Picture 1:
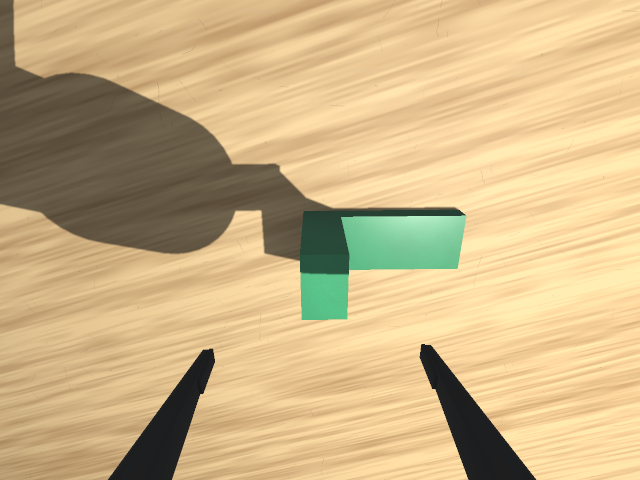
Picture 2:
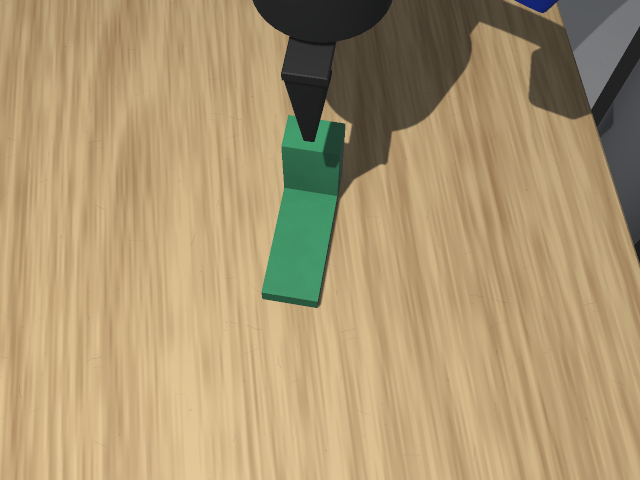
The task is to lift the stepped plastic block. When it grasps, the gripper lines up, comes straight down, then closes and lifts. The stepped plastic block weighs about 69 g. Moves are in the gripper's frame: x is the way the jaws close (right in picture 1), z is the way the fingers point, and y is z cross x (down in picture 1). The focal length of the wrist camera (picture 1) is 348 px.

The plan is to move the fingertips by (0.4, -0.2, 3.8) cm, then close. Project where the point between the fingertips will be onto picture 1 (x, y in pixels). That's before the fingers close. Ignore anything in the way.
(325, 288)

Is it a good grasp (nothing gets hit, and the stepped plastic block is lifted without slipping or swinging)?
No.
